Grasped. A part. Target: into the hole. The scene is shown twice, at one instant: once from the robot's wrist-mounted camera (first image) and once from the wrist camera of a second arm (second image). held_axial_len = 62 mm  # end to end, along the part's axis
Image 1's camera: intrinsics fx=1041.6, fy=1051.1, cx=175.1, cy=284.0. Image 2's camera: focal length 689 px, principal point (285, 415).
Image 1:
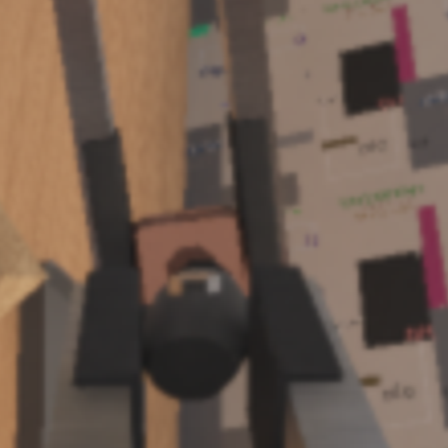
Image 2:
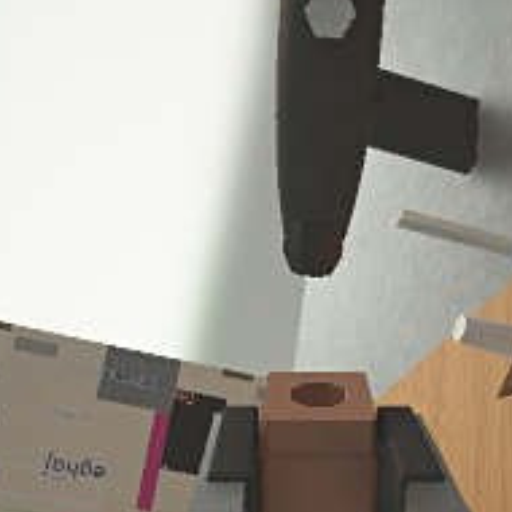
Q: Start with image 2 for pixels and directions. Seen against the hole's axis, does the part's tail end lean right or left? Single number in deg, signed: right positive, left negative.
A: +3

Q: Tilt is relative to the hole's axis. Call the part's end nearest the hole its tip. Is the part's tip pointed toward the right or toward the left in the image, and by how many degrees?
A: Toward the left, 3°

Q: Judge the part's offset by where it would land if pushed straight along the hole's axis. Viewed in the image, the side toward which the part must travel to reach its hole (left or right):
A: Right

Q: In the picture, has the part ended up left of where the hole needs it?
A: Yes

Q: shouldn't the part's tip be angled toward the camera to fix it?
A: no

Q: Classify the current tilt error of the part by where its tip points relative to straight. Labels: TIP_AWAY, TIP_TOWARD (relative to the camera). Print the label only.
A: TIP_TOWARD

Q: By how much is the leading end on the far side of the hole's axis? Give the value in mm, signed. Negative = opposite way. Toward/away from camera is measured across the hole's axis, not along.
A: 0
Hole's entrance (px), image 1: (192, 272)
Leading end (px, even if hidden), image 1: (204, 283)
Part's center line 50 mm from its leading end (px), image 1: (194, 347)
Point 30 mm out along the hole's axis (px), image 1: (195, 290)
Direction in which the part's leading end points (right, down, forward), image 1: [0.05, -0.17, 0.98]
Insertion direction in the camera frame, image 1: [0.00, -0.11, 0.99]
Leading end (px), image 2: (311, 271)
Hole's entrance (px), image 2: (318, 394)
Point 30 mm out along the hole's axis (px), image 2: (322, 238)
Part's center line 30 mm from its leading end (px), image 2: (326, 81)
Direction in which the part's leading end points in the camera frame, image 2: [-0.06, 0.89, 0.44]
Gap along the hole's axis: 24 mm
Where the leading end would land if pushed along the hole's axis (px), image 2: (309, 394)
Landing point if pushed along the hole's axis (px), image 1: (200, 270)

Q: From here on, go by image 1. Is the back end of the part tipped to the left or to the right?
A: left

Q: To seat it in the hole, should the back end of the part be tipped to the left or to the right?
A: right
